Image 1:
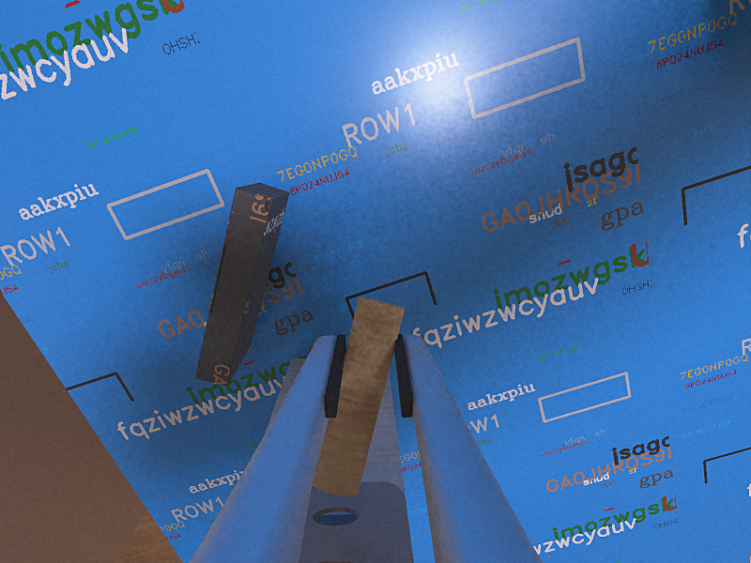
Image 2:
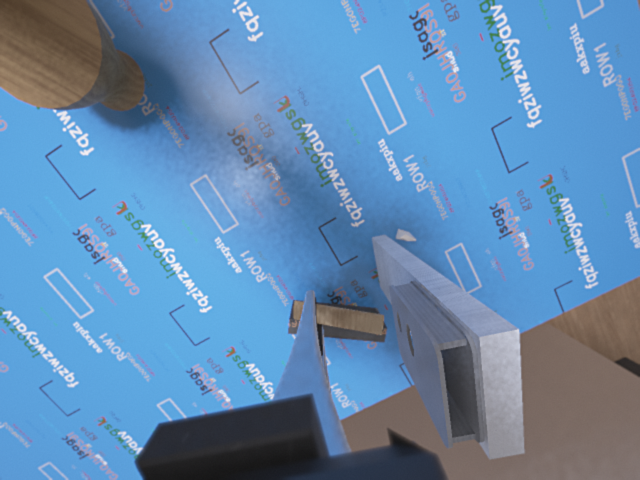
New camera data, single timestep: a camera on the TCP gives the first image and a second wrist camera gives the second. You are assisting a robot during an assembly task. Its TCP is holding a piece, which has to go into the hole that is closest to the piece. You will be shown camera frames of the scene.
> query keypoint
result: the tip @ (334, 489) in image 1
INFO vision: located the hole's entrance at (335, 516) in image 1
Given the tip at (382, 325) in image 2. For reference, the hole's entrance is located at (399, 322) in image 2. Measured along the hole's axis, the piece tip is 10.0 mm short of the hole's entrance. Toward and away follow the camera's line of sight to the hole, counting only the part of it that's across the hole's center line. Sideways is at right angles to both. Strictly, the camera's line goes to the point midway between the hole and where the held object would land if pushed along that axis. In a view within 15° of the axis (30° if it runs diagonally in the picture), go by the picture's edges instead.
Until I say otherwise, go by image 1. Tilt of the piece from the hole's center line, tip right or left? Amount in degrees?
17° left

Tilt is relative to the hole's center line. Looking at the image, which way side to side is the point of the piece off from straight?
Left

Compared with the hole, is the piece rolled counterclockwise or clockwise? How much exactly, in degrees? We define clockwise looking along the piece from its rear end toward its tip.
2° clockwise

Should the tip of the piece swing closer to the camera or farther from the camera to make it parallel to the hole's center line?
Farther

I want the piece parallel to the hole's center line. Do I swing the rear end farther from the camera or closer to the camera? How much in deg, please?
13° closer
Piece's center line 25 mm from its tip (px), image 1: (355, 407)
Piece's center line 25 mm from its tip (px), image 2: (342, 318)
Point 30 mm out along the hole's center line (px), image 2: (350, 331)
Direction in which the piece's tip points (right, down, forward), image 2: [0.97, 0.10, -0.21]
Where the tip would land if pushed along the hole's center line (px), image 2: (399, 321)
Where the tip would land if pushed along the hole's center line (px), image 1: (336, 515)
